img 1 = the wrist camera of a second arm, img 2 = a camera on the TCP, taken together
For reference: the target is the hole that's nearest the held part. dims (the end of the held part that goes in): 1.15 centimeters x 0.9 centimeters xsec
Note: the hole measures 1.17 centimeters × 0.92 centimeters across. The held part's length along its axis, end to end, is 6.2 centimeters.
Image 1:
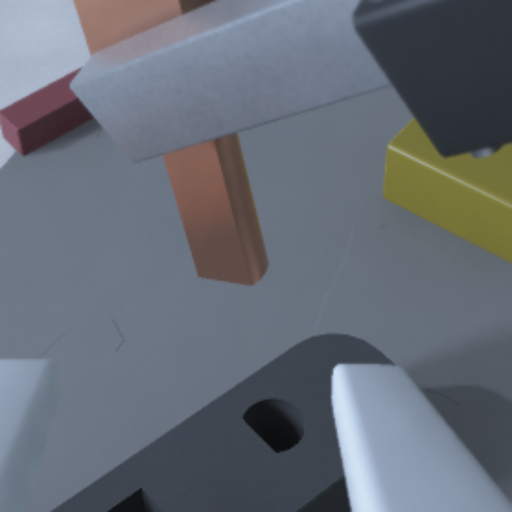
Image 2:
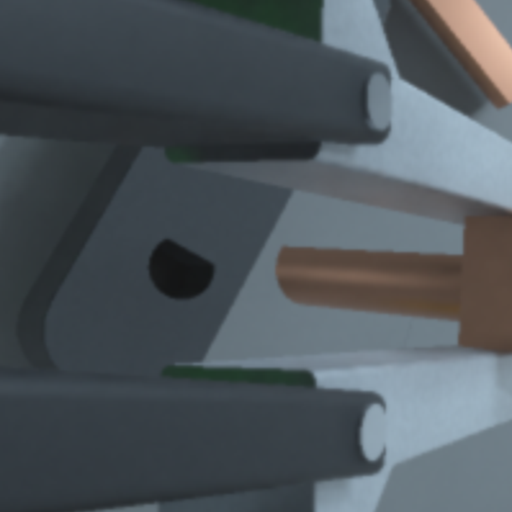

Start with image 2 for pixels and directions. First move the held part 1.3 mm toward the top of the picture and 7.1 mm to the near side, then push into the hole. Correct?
No. Tilt the held part's back end 4 degrees toward the top of the picture and 12 degrees to the near side, pivoting on its leading end. Roll it 27 degrees clockwise, as seen from its back end. Then make that move, and guide it straight in.
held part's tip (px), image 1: [233, 267]
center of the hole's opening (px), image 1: [273, 425]
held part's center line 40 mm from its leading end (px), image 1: [176, 54]
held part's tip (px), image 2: [307, 268]
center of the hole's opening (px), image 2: [182, 267]
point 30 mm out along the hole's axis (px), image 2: [240, 263]
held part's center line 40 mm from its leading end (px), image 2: [488, 281]
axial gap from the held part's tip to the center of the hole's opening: 39.3 mm
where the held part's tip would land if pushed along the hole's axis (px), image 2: [222, 272]
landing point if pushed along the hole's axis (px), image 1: [238, 409]
